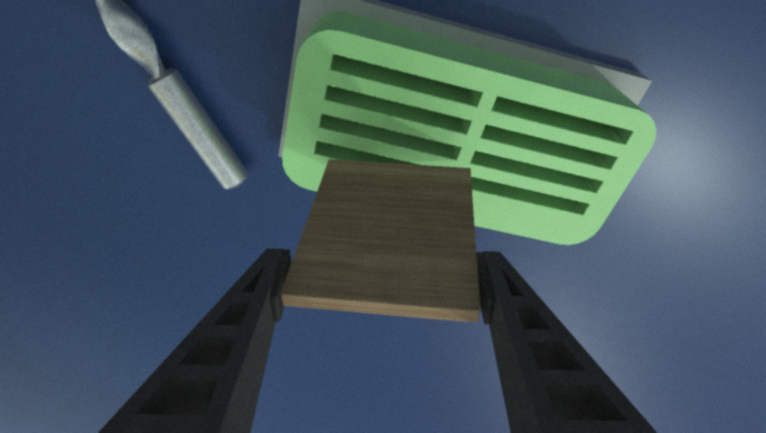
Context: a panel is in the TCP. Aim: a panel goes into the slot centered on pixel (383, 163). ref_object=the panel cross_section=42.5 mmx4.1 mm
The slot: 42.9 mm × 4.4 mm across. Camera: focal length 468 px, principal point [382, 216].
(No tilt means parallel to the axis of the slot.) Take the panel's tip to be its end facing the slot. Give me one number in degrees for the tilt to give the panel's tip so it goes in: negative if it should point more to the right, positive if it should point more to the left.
+6°
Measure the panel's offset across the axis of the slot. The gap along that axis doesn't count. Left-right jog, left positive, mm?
4.6 mm
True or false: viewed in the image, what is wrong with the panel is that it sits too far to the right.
True
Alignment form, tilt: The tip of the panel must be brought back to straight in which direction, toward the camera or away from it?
The tip must be brought back 5° away from the camera.
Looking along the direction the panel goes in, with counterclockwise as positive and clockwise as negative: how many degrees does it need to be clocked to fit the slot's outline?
-14°
